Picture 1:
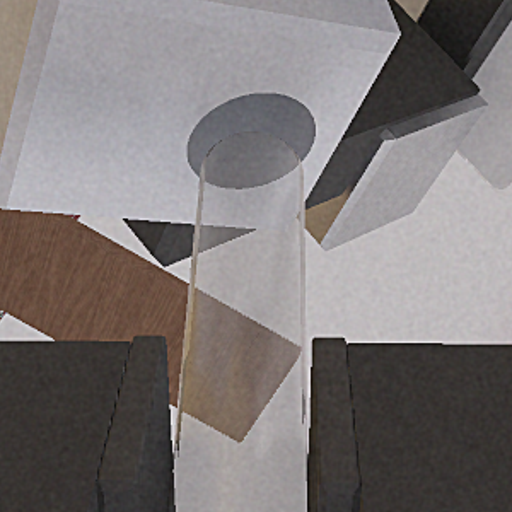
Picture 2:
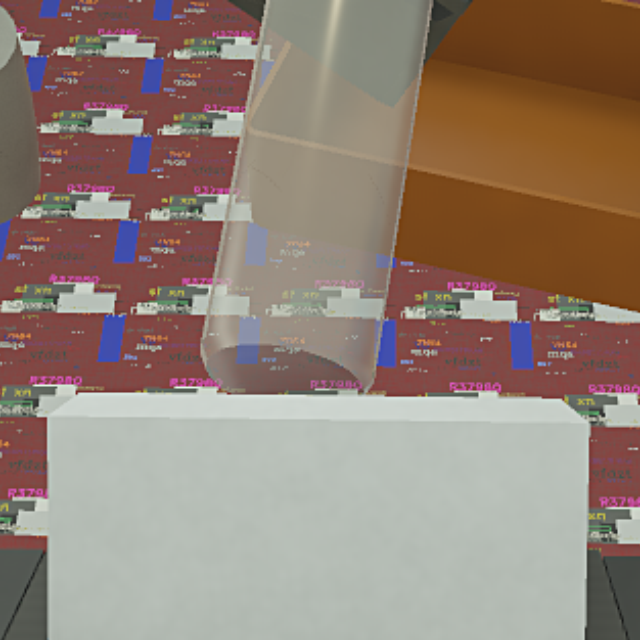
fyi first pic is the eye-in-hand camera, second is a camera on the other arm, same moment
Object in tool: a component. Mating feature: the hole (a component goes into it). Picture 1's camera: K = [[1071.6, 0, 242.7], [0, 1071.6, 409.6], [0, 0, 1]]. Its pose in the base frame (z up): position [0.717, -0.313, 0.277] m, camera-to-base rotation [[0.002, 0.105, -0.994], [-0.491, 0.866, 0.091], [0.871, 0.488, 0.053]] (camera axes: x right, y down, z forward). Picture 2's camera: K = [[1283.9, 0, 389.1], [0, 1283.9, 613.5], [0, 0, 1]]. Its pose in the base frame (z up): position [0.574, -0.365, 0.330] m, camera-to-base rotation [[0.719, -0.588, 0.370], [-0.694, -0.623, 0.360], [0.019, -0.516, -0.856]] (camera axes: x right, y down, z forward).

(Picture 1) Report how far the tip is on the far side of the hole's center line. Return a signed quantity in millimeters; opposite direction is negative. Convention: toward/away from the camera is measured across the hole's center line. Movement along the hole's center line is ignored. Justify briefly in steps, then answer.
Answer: Picture 1: tip at (252, 171), hole at (251, 143)
Picture 2: tip at (284, 380), hole at (322, 410)
Let g be the gap along the axis, d the offset away from picture 1's camera, and s the offset to the right in picture 1
s ≈ -0.7 mm
In picture 1 it looks 2.7 mm out along the axis: 0.74 g + 0.67 d = 2.7
In picture 2 it looks -2.3 mm across the axis (right is positive): -0.87 d + 0.5 s = -2.3
Solving: g = 1.6 mm, d = 2.2 mm
Answer: +2.2
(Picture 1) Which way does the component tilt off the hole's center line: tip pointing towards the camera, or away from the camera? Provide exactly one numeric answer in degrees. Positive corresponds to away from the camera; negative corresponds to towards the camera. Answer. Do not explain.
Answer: +16
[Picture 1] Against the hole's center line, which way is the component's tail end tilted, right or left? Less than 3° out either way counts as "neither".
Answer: Left
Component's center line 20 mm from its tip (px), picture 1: (246, 302)
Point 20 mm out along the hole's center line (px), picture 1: (297, 302)
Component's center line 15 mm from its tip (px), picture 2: (322, 160)
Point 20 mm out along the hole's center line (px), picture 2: (325, 71)
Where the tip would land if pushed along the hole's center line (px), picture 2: (284, 409)
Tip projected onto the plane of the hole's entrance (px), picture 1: (248, 159)
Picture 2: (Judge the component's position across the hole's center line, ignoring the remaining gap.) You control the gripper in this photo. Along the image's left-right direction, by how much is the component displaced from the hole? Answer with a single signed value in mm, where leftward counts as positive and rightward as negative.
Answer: +2.3 mm
